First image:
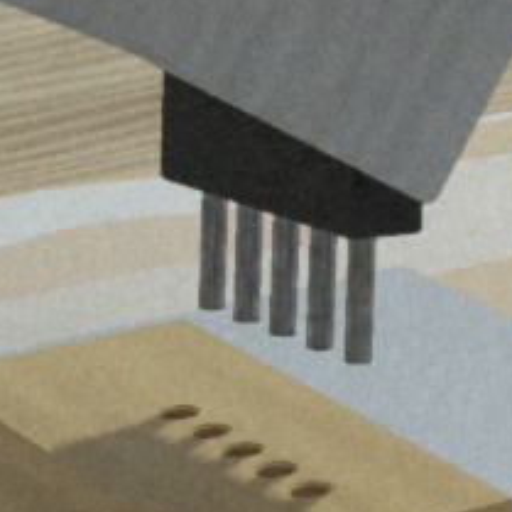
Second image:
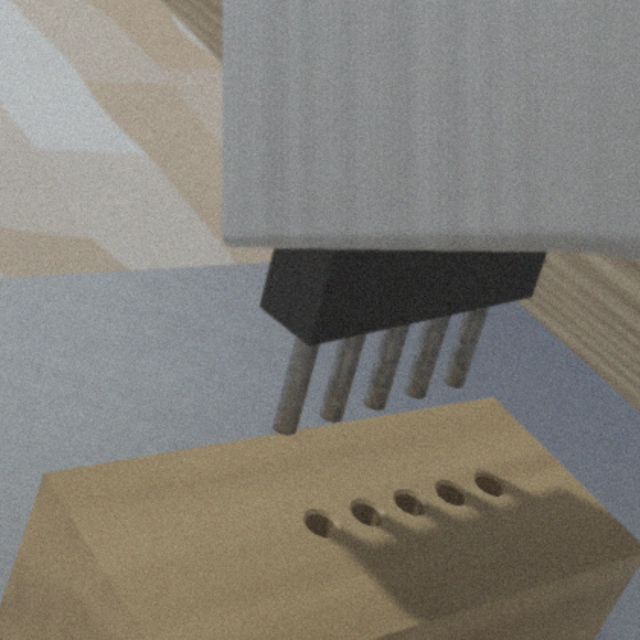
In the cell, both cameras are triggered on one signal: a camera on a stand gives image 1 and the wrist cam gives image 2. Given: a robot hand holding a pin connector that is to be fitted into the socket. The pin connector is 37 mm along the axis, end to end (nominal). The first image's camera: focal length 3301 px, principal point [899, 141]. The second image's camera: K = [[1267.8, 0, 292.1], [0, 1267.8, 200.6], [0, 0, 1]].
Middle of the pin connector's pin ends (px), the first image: [282, 334]
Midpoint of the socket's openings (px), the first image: [241, 449]
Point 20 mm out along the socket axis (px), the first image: [227, 189]
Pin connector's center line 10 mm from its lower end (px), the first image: [287, 203]
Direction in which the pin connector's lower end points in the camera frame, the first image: [-0.06, 0.99, 0.16]
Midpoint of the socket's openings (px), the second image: [411, 502]
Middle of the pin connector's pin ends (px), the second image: [374, 403]
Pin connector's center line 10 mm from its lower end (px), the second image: [404, 301]
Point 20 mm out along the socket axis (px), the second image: [504, 316]
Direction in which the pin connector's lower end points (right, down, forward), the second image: [-0.23, 0.90, 0.38]
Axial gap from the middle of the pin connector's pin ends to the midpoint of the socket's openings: 6.9 mm
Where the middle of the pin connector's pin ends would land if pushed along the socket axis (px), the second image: [345, 465]
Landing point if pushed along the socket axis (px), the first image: [287, 420]
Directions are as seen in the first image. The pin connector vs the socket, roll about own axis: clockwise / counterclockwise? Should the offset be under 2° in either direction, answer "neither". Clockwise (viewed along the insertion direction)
Counterclockwise
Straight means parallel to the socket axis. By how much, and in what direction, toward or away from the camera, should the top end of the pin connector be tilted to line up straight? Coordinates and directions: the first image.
6° toward the camera
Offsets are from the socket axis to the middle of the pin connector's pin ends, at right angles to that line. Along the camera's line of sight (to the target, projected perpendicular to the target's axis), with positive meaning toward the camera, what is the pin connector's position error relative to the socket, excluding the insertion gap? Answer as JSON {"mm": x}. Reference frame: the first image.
{"mm": -5.5}
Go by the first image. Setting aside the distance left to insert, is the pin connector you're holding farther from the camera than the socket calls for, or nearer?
Farther
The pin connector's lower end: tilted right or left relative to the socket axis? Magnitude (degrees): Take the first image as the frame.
Left, 5°
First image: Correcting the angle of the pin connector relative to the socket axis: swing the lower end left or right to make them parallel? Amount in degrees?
Right, 5°
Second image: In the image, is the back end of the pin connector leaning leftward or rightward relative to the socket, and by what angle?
Leftward, 7°
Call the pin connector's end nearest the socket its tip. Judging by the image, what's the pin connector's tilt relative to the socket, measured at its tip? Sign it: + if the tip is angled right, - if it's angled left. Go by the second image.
7°
